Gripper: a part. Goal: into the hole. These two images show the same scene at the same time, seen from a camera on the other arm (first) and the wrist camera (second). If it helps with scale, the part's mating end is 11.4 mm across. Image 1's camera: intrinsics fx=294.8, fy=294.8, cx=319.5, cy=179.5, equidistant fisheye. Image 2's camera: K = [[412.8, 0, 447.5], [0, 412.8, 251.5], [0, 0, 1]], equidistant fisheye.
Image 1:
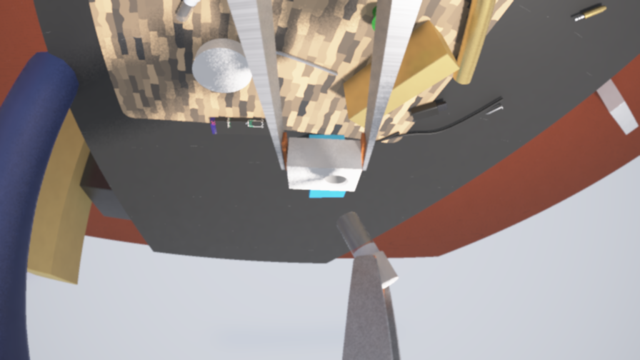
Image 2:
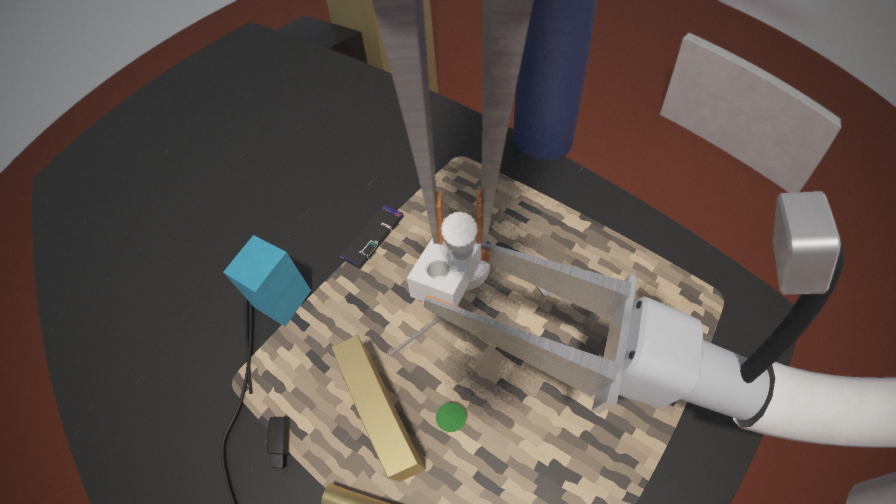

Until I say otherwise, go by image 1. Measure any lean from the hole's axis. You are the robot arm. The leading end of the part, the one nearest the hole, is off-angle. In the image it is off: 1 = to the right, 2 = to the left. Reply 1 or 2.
2
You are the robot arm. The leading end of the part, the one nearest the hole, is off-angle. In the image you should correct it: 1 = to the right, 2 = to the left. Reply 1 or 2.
1
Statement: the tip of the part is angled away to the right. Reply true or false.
false
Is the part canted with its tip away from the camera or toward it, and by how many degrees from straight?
Tip away from the camera, 8°
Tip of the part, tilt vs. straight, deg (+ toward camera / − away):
-8°
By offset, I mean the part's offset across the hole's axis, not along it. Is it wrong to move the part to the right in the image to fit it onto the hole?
Yes
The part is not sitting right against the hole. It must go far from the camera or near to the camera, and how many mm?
Far from the camera, by 16 mm.
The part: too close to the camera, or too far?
Too close
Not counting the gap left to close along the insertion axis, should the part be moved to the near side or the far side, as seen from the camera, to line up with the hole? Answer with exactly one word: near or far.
far
